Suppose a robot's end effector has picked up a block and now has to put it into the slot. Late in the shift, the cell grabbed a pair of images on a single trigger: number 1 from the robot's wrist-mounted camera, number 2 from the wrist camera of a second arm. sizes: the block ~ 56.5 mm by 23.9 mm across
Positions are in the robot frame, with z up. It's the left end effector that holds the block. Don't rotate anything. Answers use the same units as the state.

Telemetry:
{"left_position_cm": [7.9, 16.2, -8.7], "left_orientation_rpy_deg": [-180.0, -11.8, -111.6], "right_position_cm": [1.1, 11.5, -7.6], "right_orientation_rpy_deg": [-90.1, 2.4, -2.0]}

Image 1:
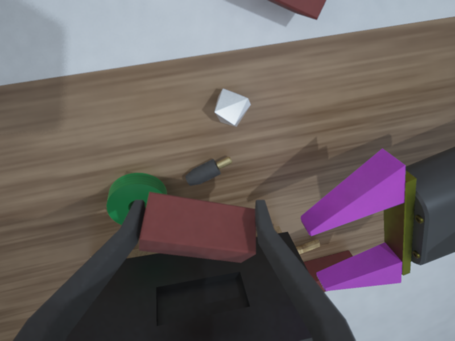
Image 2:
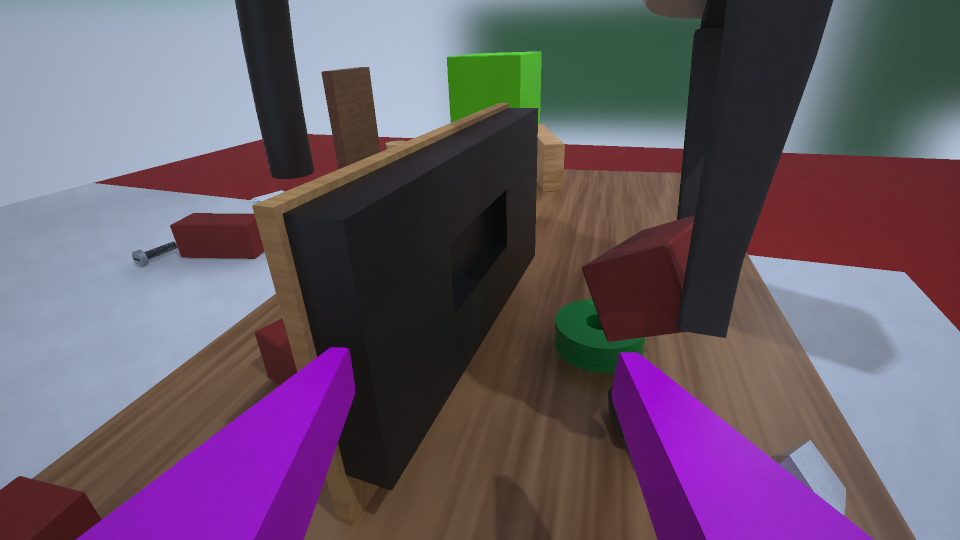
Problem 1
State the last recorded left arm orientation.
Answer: [-180.0, -11.8, -111.6]
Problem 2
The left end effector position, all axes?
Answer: [7.9, 16.2, -8.7]
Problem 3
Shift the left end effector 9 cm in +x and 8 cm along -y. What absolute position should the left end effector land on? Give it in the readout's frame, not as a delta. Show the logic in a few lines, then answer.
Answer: Now at [7.9, 16.2, -8.7]
Move by [9.0, -8.0, 0.0]
x: 7.9 + 9.0 = 16.9
y: 16.2 - 8.0 = 8.2
z: -8.7 + 0.0 = -8.7
Answer: [16.9, 8.2, -8.7]
